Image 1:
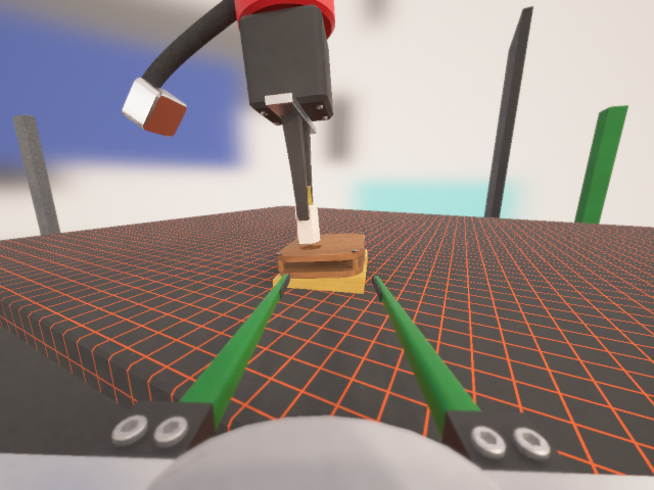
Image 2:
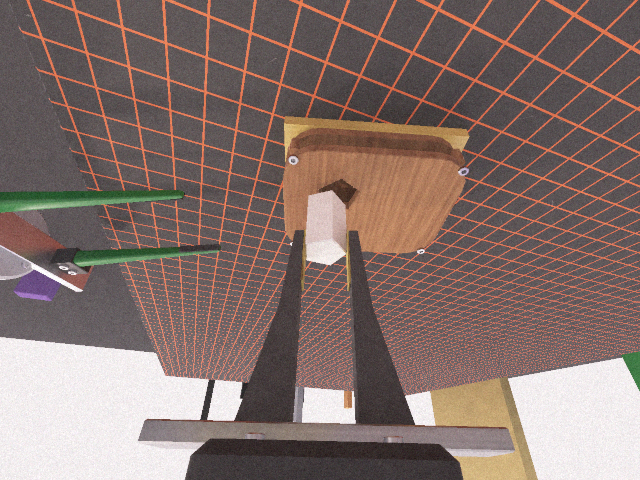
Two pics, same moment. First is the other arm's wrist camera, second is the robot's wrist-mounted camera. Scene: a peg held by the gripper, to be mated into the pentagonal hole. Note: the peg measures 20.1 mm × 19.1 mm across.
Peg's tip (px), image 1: (308,242)
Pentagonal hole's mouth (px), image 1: (310,247)
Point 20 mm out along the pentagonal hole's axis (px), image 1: (308,225)
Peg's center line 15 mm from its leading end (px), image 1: (306,225)
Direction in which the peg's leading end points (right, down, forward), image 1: [0.08, 0.97, 0.21]
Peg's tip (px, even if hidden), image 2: (325,204)
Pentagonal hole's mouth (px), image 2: (339,195)
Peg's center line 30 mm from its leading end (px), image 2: (324,249)
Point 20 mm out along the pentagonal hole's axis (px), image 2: (339,223)
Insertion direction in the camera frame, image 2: [0.02, -0.77, 0.63]
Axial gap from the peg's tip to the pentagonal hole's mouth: 6.4 mm
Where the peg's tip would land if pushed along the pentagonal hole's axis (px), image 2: (325,195)
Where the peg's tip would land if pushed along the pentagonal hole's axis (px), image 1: (309,249)
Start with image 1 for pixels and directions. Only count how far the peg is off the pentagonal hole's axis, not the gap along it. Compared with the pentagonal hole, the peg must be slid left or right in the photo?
Right
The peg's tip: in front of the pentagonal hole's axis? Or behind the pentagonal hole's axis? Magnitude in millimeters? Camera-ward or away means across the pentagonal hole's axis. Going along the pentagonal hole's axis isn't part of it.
In front, 7.3 mm
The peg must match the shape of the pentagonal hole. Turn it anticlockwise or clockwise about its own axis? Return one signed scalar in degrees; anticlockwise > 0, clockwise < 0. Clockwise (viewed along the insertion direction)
15
